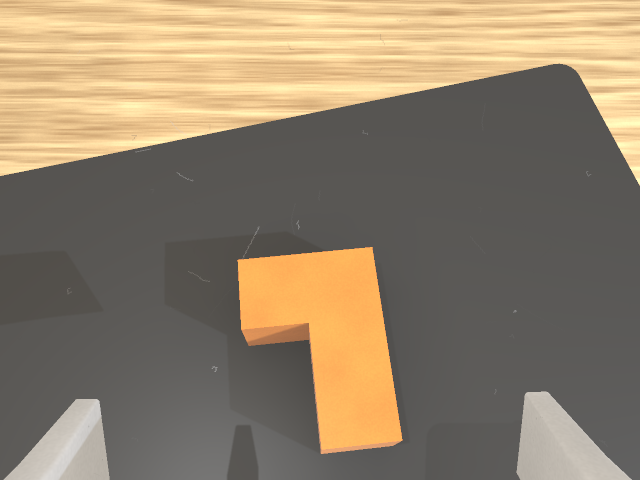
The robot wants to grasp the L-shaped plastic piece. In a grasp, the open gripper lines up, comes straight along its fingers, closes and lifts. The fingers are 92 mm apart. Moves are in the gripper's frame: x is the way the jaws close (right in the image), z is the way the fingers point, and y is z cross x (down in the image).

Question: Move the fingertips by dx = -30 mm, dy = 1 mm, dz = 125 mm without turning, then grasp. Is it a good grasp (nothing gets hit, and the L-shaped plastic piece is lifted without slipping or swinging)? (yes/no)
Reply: no

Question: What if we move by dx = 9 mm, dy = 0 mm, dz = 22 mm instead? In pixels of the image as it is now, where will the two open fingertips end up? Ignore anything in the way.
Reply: (171, 388) and (527, 383)

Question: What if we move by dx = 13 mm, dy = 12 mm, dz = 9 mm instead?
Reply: (176, 461) and (555, 455)

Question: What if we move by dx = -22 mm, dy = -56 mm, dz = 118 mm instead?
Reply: (138, 131) and (371, 129)
